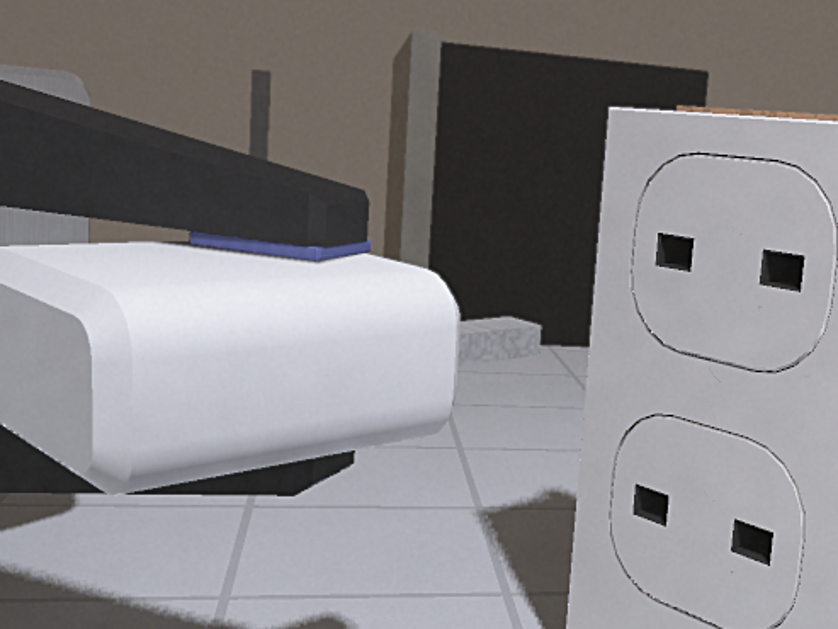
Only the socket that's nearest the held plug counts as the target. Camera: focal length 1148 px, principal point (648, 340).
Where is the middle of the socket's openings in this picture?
(725, 260)

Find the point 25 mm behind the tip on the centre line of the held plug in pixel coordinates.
(314, 336)

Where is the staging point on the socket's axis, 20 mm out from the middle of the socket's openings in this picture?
(642, 262)

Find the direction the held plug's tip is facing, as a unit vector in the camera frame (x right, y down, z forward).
[0.67, -0.09, 0.74]

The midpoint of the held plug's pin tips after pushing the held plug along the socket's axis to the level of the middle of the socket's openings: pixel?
(679, 306)

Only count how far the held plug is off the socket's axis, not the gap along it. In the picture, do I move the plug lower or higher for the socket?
Move it higher in the picture.

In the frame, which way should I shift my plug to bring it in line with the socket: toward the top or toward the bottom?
top

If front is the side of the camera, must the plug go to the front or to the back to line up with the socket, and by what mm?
To the front, 10.3 mm.

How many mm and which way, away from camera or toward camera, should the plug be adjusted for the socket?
10.3 mm toward the camera.

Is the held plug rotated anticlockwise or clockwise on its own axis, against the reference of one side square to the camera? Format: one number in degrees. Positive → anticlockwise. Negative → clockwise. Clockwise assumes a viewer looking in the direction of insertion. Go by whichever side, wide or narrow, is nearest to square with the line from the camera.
-14

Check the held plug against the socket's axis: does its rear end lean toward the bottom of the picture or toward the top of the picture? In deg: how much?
1° down

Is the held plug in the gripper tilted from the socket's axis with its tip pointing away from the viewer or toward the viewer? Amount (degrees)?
0°

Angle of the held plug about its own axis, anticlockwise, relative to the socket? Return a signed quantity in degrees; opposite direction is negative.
-1
